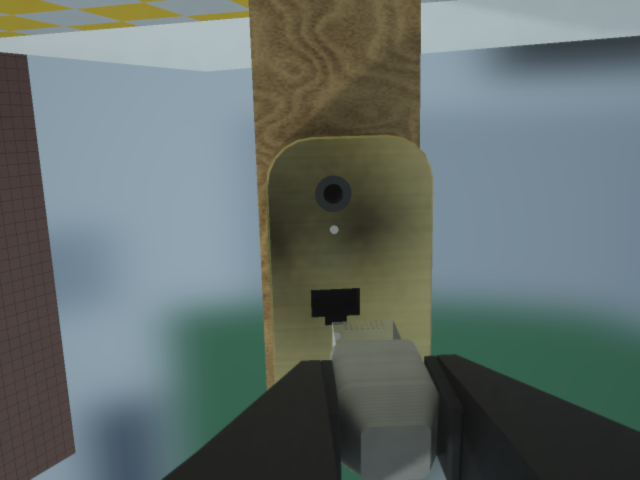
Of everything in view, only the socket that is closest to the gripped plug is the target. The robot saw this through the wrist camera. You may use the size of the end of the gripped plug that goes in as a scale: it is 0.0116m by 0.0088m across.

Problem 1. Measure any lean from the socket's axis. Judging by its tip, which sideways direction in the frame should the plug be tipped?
Left
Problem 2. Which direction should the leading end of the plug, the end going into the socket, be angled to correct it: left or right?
left
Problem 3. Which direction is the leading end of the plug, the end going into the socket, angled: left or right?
right
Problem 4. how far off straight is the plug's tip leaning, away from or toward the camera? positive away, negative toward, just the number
-3°
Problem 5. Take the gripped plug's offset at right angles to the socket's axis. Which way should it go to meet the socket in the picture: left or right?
Left
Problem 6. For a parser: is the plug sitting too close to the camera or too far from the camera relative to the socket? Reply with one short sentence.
It is too close to the camera.
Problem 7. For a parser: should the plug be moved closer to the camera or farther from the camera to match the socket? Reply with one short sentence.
It should be moved farther from the camera.
